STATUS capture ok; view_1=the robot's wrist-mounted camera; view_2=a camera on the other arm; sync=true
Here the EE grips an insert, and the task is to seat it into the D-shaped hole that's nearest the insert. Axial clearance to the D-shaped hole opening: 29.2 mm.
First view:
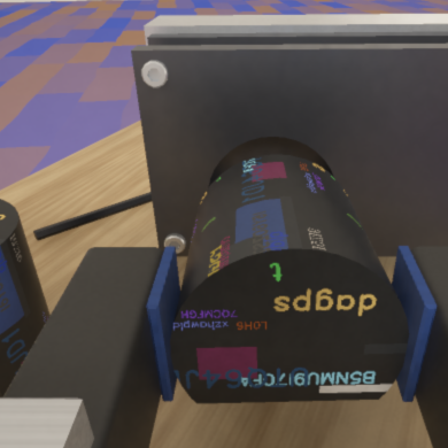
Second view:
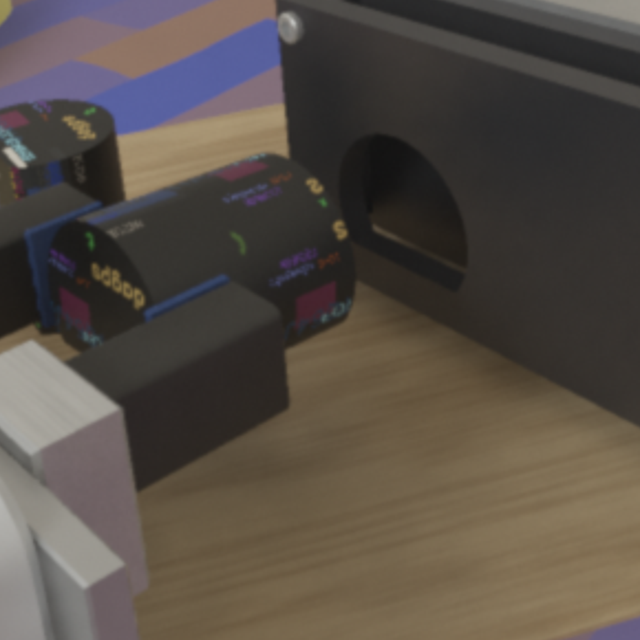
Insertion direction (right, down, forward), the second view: [0.79, -0.33, 0.52]
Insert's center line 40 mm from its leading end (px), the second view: x=115, y=317
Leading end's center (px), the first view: x=274, y=231

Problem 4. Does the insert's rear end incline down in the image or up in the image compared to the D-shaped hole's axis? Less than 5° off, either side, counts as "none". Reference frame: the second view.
none

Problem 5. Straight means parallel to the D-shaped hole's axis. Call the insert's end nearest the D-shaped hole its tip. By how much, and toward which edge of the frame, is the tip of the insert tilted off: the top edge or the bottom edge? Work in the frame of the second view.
2° toward the bottom edge
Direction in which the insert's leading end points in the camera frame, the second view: [0.77, -0.28, 0.57]

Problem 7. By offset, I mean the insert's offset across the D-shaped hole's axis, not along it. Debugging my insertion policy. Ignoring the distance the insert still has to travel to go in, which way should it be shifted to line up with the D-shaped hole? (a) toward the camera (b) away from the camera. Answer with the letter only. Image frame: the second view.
b

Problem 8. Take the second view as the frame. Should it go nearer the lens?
No
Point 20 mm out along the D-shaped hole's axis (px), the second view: x=326, y=256
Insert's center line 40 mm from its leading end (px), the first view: x=288, y=343
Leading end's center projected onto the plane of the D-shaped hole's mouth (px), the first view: x=272, y=179
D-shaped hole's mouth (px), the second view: x=399, y=220
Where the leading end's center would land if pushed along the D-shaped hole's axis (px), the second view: x=398, y=193
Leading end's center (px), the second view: x=288, y=245
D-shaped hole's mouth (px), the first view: x=272, y=199
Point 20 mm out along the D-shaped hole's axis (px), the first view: x=273, y=234

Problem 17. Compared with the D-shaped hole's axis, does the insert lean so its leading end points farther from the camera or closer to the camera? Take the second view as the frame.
Farther

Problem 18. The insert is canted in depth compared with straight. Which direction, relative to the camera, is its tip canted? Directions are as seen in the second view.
Away from the camera
